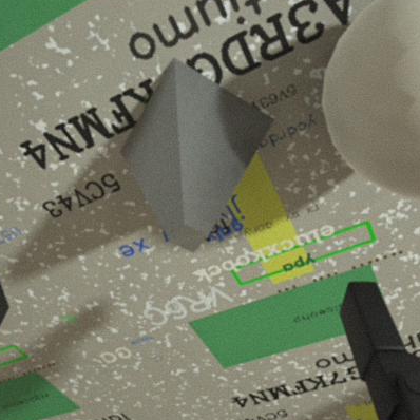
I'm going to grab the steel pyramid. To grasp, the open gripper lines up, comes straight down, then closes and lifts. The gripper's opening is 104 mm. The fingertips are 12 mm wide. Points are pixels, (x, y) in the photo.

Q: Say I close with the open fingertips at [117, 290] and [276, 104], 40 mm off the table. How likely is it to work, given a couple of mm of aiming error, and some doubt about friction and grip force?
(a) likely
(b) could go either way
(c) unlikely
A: b
